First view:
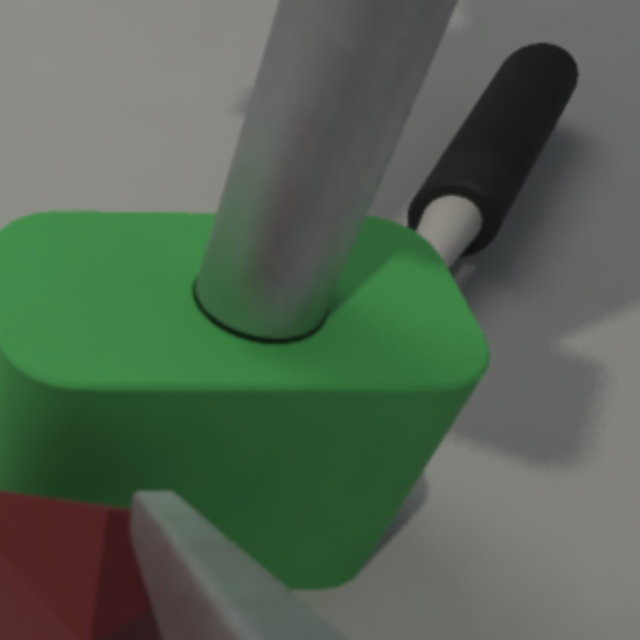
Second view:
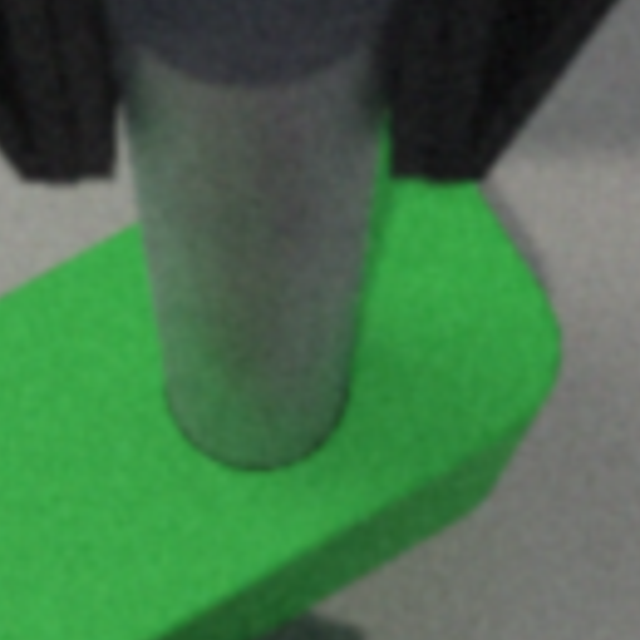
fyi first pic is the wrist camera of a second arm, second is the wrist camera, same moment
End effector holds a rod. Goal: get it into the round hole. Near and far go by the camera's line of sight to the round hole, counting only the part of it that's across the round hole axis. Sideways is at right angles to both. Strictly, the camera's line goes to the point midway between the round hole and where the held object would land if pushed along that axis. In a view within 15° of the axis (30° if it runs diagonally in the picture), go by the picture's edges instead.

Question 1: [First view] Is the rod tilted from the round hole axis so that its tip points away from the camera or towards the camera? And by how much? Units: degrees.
3° towards
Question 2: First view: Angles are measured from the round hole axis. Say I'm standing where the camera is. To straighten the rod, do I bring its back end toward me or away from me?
Toward
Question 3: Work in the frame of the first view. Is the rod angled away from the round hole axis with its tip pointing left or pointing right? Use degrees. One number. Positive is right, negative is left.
0
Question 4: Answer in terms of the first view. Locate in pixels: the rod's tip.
(259, 296)
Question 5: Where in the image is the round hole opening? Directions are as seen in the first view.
(259, 298)
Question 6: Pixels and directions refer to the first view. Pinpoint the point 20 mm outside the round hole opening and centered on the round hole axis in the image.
(304, 172)
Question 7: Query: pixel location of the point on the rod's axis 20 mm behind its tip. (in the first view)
(306, 166)
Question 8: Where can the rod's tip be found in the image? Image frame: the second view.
(256, 379)
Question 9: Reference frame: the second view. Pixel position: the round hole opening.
(257, 378)
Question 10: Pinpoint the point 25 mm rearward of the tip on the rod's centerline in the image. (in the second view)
(255, 294)
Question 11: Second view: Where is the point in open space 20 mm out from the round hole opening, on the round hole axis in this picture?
(257, 322)
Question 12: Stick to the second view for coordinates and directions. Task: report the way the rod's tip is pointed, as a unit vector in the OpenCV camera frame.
[0.00, 0.33, 0.95]
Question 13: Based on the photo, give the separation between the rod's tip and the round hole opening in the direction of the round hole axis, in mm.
0.6
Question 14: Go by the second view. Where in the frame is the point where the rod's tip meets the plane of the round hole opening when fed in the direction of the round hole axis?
(256, 380)
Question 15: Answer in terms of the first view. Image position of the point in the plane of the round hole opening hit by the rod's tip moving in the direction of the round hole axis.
(258, 299)
